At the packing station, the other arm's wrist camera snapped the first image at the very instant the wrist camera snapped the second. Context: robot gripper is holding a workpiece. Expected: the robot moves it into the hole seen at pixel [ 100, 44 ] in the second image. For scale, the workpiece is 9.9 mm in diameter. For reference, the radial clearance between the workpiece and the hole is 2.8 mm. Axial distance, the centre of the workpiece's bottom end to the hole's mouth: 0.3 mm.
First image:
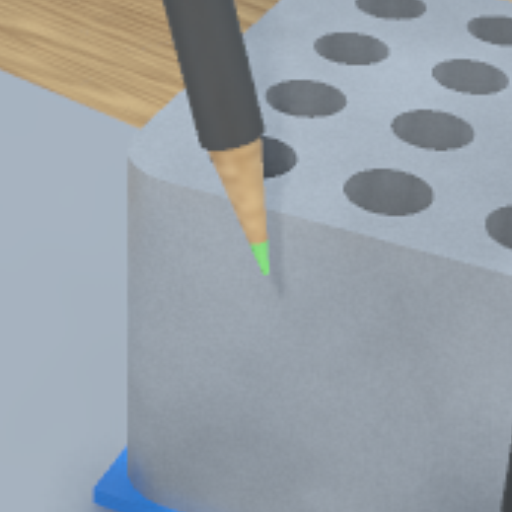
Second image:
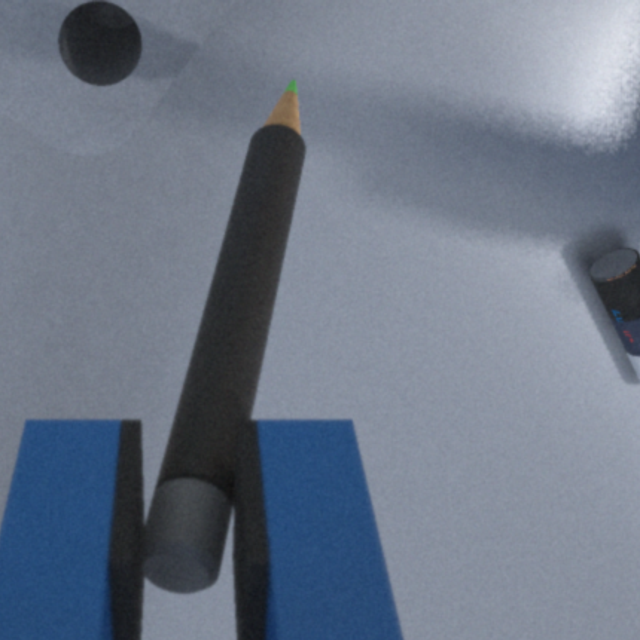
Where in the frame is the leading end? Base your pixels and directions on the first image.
[266, 273]
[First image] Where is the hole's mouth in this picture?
[253, 156]
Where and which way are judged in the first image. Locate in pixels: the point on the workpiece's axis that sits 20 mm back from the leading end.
[236, 154]
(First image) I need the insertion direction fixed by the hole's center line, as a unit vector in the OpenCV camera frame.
[-0.03, 0.82, 0.57]
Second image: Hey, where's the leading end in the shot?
[293, 82]
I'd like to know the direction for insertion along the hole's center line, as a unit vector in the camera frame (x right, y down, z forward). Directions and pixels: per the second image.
[0.00, -0.54, 0.84]
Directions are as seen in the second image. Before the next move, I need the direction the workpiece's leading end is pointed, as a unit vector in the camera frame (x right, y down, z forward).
[0.19, -0.71, 0.68]
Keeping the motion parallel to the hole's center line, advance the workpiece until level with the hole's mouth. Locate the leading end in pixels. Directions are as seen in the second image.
[293, 81]
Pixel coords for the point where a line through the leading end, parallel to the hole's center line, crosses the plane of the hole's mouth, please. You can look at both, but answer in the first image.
[265, 274]
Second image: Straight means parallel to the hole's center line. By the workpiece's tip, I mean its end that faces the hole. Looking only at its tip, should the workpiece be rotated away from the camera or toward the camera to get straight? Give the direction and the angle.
Away from the camera, 13.1°
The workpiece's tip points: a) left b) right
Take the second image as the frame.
b
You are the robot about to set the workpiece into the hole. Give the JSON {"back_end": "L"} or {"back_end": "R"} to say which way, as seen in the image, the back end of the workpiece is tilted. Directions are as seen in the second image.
{"back_end": "L"}
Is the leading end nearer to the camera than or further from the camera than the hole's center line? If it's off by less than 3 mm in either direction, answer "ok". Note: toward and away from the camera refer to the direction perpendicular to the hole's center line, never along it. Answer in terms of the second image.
further
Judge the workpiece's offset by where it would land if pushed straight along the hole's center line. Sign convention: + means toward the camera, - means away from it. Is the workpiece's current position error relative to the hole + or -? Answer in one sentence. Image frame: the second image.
The error is -.
